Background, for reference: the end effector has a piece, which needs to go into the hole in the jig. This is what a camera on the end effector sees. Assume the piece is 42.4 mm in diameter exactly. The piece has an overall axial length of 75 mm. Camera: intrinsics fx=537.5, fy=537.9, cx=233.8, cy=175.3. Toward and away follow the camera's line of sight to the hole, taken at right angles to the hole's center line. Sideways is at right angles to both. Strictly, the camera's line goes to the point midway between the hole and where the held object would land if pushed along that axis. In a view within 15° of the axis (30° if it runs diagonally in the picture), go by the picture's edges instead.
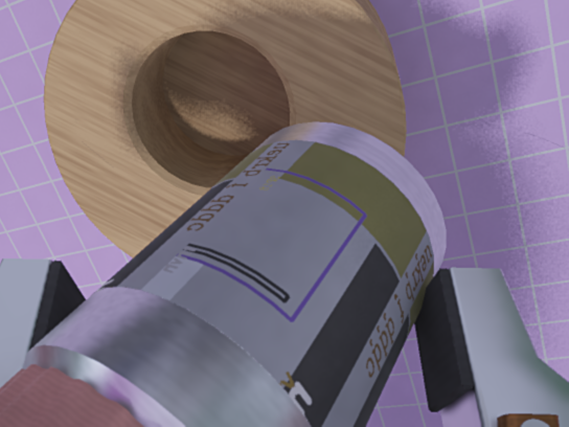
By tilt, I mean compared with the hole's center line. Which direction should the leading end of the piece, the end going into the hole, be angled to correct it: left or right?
left
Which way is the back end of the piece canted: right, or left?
It's canted left.
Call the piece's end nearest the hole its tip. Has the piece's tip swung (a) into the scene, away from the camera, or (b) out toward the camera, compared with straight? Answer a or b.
b
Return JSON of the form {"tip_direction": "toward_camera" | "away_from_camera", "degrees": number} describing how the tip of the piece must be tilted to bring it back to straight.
{"tip_direction": "away_from_camera", "degrees": 17.8}
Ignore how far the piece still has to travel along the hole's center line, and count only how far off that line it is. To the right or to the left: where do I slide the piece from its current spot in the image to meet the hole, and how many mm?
To the left, 38.7 mm
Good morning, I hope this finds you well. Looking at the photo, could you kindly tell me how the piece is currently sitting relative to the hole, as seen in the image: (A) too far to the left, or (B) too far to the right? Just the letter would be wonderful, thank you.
B
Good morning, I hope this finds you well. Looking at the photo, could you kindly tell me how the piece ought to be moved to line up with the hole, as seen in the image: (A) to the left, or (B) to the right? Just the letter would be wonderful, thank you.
A
